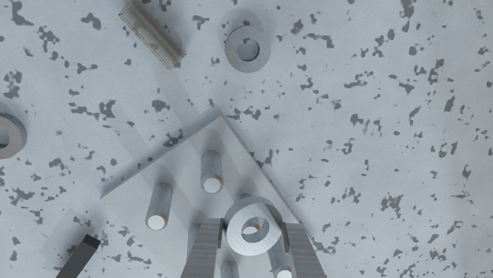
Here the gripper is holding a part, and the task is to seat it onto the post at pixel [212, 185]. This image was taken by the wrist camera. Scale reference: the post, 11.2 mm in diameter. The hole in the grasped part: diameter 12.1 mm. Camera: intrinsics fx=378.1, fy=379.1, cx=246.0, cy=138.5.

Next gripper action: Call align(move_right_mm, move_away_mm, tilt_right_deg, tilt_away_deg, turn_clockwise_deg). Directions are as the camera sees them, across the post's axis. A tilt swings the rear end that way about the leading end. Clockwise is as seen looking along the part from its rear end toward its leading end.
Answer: align(-14.7, -5.9, -11, -1, 0)
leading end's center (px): (250, 221)
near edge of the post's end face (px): (211, 177)
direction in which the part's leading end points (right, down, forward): [-0.29, -0.31, 0.90]
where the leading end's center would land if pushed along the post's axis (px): (243, 191)
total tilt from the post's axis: 11 degrees
